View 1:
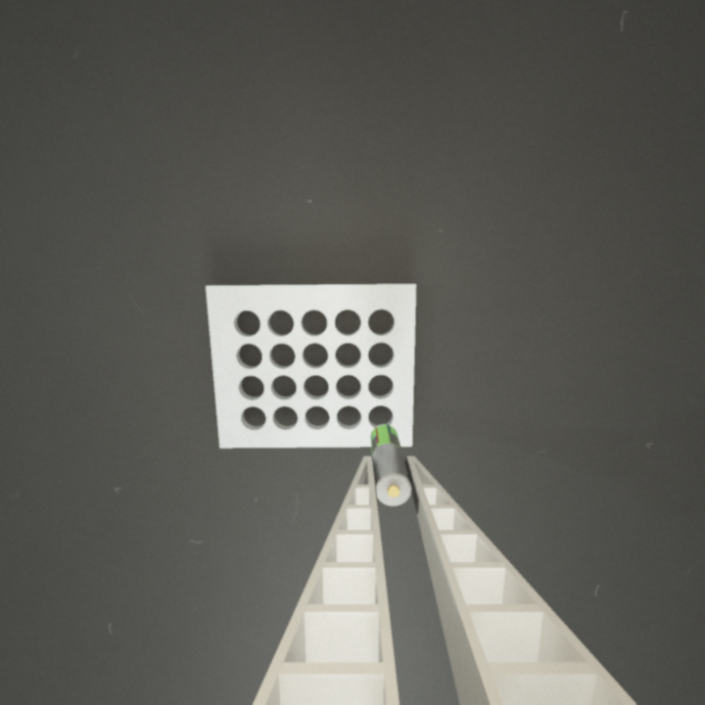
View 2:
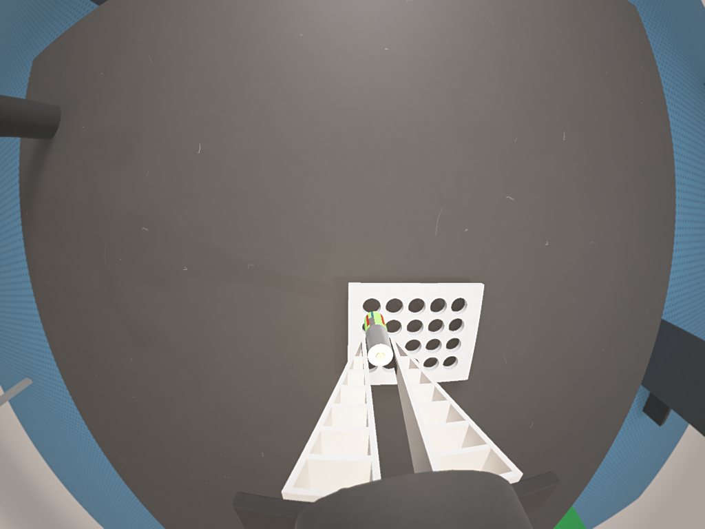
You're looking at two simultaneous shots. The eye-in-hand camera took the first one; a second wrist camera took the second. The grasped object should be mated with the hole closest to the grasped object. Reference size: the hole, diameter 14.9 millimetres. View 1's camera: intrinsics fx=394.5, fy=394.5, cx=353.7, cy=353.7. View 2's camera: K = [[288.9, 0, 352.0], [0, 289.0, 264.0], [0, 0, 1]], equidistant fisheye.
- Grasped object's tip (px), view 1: [384, 436]
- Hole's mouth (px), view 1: [380, 417]
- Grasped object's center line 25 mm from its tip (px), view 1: [388, 459]
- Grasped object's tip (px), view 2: [374, 320]
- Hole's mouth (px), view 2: [371, 307]
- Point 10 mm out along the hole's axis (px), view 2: [372, 311]
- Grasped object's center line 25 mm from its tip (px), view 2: [376, 335]
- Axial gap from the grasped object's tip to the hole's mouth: 27.0 mm
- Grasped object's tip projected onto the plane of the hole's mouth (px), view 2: [371, 306]
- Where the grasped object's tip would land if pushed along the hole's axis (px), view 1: [380, 417]
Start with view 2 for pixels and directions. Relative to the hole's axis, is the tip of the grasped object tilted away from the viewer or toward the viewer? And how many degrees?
0°
